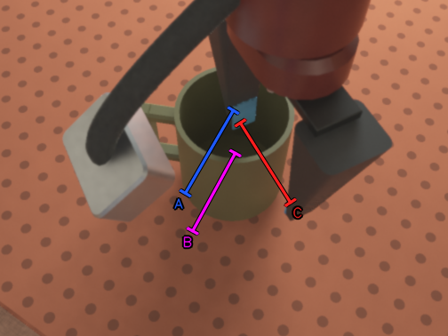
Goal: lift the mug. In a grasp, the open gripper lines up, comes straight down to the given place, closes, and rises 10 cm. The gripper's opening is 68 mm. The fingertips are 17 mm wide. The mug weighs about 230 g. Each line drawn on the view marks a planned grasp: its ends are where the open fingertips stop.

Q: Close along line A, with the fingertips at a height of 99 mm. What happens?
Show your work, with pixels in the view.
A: Open fingertips: (185, 193) and (233, 110)
Way in: clear.
Between the pads: nothing. They close 9 mm short of it.
Answer: The fingers miss it, and close on air.
